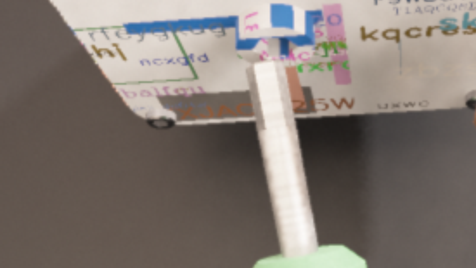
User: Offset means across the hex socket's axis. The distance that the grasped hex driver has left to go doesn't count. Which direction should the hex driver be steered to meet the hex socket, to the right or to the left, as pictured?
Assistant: It should be steered to the right.

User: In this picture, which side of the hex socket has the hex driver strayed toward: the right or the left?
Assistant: It has strayed toward the left.

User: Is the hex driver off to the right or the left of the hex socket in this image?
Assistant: The left

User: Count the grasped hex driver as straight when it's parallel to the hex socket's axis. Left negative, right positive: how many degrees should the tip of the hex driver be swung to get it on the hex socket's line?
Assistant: 10°

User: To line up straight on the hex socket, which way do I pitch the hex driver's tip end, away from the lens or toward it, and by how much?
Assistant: Away from the lens, 21°

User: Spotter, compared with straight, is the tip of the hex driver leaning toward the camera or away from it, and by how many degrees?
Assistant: Toward the camera, 21°

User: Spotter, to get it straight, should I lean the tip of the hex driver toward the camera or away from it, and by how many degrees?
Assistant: Away from the camera, 21°
